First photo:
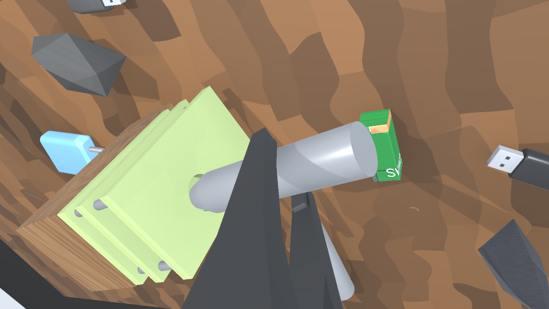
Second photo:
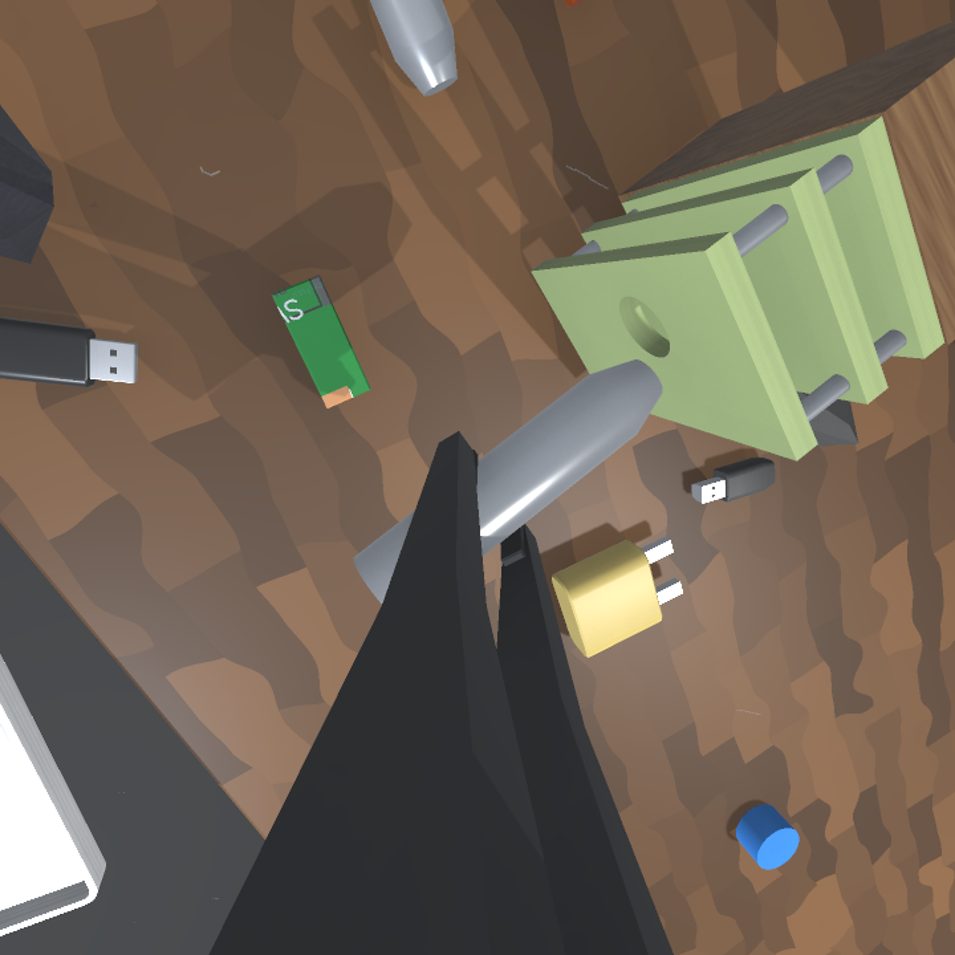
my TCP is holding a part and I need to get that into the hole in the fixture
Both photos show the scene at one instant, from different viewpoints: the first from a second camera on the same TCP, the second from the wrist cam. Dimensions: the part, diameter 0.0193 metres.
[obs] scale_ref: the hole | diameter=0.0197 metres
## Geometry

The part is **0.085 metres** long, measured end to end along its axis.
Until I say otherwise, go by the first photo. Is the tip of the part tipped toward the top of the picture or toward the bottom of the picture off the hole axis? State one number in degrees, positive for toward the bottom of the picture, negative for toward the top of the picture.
-1
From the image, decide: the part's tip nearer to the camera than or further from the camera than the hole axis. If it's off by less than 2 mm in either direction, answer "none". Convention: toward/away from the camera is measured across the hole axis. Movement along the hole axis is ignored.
nearer
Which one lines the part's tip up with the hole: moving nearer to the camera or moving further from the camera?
further
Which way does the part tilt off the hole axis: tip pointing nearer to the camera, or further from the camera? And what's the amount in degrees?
1° further
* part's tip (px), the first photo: (199, 196)
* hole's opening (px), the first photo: (203, 192)
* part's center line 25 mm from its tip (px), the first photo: (236, 185)
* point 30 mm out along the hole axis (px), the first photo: (245, 179)
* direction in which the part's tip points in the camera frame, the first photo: [-0.77, 0.25, 0.59]
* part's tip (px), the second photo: (646, 377)
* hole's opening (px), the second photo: (643, 327)
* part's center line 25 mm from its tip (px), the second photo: (570, 437)
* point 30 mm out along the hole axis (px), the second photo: (557, 394)
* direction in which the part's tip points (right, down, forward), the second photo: [0.79, -0.61, 0.08]
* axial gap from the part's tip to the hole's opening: 12 mm
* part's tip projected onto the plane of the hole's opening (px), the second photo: (681, 350)
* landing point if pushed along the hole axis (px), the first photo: (183, 201)
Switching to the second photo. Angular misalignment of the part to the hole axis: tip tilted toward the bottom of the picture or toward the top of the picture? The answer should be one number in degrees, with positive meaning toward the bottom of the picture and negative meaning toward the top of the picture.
0
